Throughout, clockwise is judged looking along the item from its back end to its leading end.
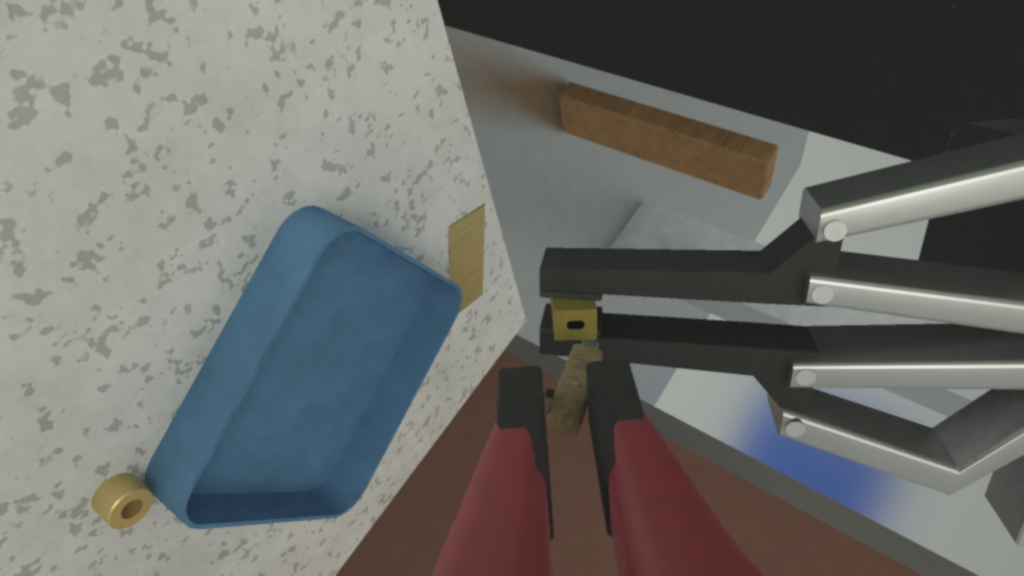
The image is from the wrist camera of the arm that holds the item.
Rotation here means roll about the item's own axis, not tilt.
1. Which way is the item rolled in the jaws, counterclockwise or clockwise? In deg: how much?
12 deg clockwise

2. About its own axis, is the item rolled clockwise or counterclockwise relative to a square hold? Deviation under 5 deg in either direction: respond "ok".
Clockwise
